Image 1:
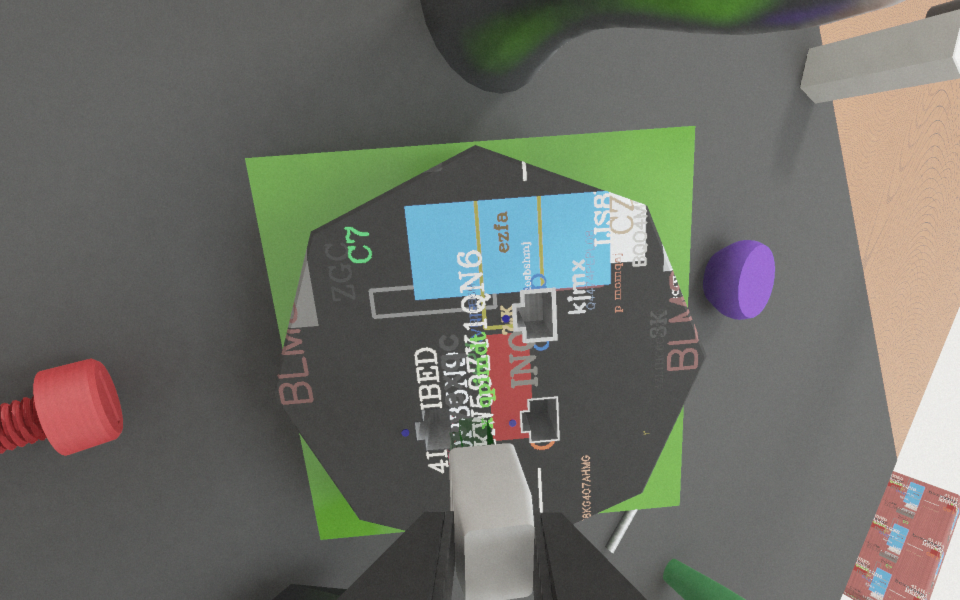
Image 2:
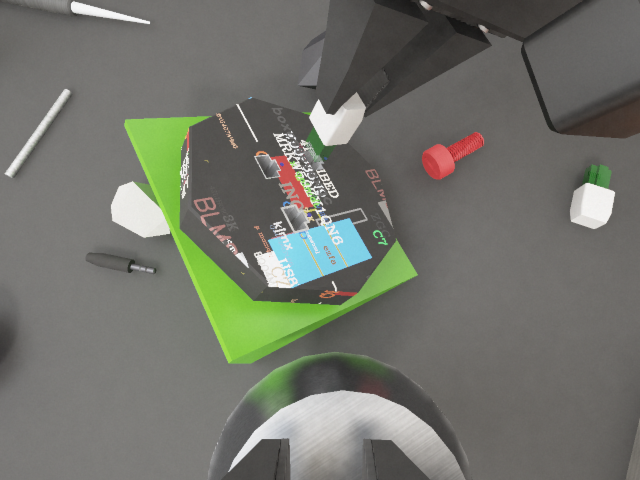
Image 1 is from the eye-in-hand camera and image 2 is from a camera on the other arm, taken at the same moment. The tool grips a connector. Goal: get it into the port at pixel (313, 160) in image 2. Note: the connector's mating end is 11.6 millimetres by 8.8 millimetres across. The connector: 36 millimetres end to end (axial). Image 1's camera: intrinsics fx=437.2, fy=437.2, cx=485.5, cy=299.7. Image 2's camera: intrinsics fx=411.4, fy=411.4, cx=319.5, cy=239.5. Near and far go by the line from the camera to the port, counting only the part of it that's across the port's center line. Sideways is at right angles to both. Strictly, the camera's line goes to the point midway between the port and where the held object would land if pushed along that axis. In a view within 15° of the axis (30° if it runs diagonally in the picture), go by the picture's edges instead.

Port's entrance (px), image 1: (437, 429)
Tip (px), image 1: (473, 439)
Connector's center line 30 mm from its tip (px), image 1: (493, 537)
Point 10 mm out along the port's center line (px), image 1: (434, 450)
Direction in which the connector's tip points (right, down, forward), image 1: [-0.15, -0.26, 0.95]
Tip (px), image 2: (315, 152)
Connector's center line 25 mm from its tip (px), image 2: (337, 114)
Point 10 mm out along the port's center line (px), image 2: (322, 147)
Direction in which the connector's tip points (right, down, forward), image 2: [-0.39, 0.47, 0.79]
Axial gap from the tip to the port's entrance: 13.6 mm
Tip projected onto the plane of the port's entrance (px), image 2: (302, 169)
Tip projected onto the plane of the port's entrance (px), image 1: (472, 411)

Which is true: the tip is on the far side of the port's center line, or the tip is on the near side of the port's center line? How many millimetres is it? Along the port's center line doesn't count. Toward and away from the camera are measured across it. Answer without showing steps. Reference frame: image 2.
Near side, 10.7 mm

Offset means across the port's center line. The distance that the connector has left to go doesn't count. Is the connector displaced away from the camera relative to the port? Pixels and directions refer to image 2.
No

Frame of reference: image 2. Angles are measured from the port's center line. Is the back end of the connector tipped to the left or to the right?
left

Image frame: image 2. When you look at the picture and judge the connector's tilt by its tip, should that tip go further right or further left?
The tip should go further left.

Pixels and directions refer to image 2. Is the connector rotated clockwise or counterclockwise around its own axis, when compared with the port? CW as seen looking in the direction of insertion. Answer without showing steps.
Clockwise

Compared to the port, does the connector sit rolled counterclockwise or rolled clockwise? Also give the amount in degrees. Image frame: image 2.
Clockwise, 4°

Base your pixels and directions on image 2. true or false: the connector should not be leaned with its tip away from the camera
true
